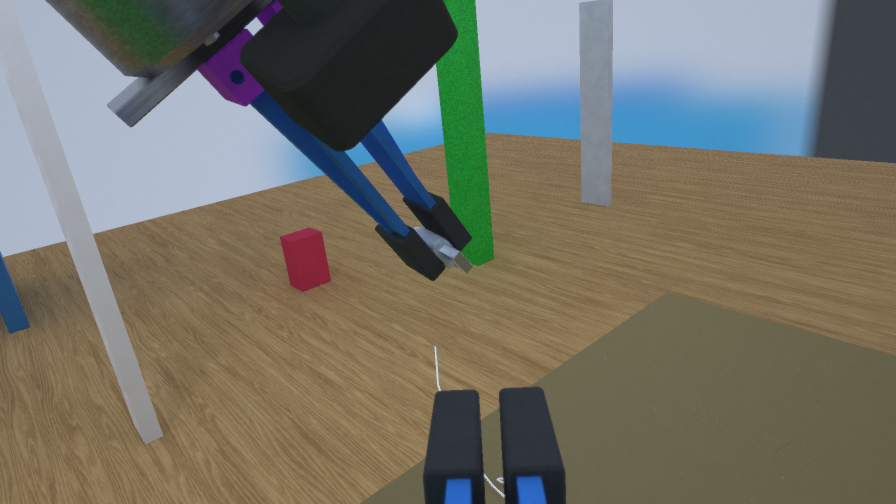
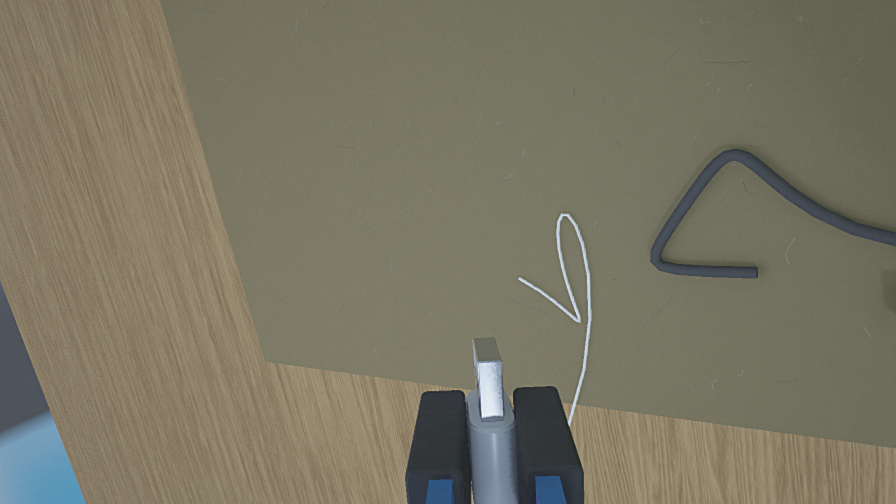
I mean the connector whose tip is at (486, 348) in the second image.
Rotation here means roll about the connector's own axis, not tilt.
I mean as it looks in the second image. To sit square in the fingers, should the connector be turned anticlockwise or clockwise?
clockwise
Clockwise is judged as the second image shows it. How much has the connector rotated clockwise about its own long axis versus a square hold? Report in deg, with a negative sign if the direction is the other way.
-4
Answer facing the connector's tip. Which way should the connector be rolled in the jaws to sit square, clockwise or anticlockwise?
clockwise
